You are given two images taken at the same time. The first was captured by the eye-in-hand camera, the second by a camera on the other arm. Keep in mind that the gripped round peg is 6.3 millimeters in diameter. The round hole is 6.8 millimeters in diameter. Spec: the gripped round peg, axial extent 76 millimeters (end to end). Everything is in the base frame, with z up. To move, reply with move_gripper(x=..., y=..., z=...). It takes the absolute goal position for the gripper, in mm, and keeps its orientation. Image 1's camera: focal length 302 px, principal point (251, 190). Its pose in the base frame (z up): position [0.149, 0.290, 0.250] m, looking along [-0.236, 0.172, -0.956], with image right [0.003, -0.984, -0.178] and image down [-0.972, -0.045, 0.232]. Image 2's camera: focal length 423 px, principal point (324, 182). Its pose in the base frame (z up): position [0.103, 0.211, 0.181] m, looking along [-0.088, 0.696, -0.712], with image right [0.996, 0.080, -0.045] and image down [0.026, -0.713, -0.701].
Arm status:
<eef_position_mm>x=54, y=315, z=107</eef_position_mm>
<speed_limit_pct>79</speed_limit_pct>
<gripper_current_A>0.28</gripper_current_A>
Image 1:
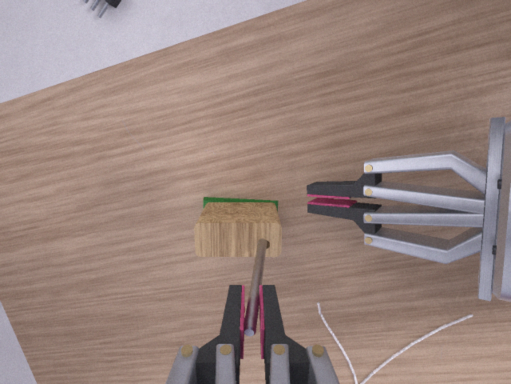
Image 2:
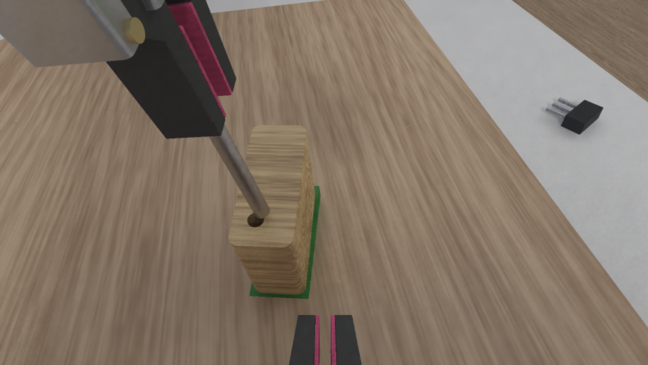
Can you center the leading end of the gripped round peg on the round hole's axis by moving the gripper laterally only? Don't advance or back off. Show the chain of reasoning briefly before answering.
Now at x=54, y=315, z=107
Move by x=-3, y=-2, z=0
x: 54 - 3 = 51
y: 315 - 2 = 313
z: 107 + 0 = 107
Answer: move_gripper(x=51, y=313, z=107)
